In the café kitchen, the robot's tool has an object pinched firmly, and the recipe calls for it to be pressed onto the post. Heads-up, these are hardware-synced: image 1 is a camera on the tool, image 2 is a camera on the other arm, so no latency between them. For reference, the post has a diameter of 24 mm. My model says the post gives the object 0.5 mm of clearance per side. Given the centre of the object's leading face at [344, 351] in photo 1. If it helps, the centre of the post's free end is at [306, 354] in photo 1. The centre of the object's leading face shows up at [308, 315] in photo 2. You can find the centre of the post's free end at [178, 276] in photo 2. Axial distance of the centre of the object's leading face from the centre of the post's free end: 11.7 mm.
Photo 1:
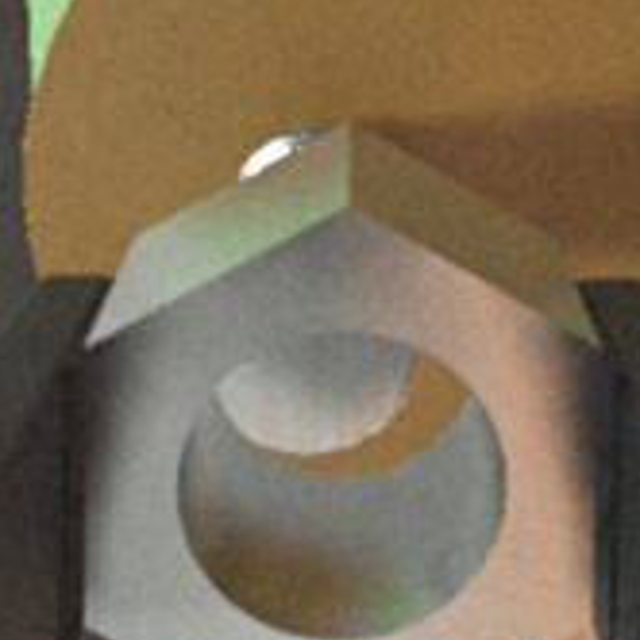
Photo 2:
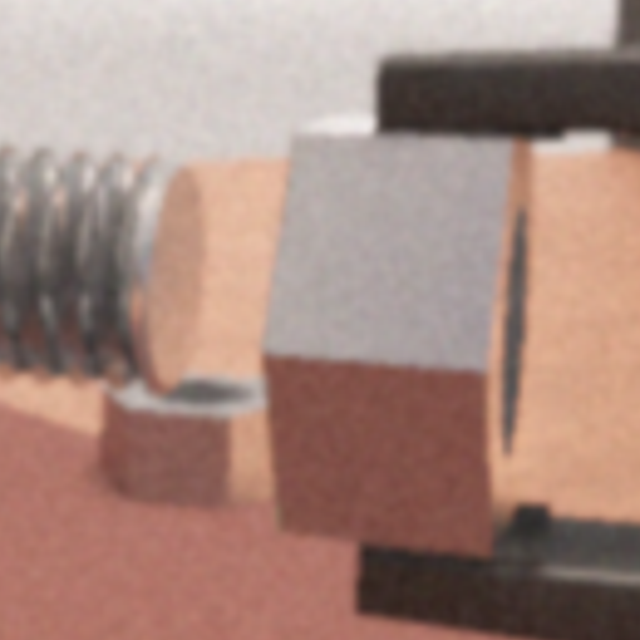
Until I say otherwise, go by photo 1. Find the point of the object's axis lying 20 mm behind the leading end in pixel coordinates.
[342, 485]
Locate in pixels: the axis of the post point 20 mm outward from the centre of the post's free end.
[297, 472]
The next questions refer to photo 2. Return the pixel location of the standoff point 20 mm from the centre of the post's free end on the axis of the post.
[381, 291]
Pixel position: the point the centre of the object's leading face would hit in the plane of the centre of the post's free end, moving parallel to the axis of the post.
[194, 306]
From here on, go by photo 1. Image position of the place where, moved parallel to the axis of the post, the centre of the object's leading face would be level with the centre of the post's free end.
[345, 293]
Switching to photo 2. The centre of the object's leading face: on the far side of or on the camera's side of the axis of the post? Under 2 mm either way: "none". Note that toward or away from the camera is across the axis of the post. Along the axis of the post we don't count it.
Far side
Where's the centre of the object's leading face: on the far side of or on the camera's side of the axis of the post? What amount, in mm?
Far side, 7.2 mm
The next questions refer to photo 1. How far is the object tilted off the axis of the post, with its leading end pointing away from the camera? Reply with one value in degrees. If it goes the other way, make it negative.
0.0
